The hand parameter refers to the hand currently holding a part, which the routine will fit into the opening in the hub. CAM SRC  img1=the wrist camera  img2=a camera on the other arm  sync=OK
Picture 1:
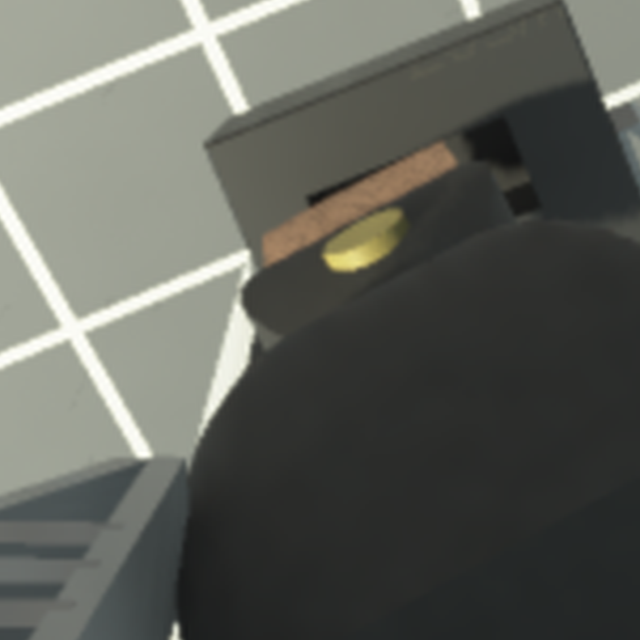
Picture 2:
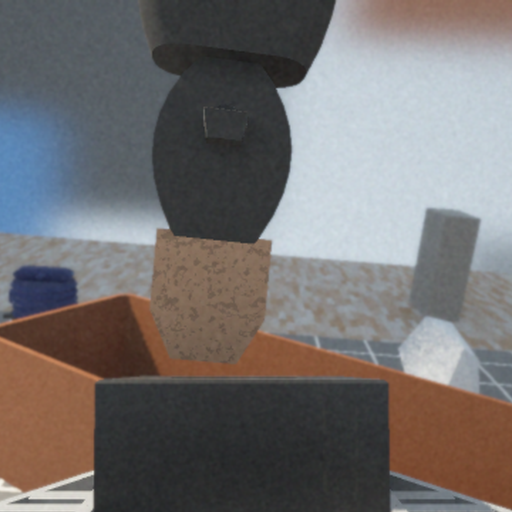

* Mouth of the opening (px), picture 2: (234, 377)
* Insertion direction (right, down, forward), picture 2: [0.00, 1.00, -0.05]
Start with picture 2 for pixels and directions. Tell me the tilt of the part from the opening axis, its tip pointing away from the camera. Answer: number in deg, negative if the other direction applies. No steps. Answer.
6
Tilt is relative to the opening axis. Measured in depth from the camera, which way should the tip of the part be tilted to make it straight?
Toward the camera
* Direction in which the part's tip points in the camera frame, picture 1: [-0.16, -0.15, 0.98]
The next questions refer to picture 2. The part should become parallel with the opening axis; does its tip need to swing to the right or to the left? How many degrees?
5° right
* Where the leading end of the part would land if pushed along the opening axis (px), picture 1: (364, 199)
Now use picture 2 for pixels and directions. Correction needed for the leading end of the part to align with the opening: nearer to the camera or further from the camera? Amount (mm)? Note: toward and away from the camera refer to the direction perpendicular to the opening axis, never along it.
2.5 mm nearer
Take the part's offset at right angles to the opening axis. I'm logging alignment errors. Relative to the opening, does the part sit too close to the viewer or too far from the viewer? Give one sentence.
It sits too far from the viewer.
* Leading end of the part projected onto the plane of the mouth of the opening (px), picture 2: (203, 377)
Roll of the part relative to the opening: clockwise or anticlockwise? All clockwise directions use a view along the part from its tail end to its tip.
Anticlockwise
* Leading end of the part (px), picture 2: (203, 360)
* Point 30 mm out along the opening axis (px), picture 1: (423, 270)
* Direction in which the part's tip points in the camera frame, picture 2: [-0.09, 0.99, 0.05]
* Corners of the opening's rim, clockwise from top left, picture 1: (304, 196), (504, 115), (542, 207), (343, 288)
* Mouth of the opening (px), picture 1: (423, 202)
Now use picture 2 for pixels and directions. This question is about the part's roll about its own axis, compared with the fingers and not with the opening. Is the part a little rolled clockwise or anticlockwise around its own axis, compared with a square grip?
Anticlockwise
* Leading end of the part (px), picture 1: (363, 204)
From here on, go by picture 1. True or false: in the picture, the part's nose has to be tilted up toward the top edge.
False
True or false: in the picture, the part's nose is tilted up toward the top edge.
True
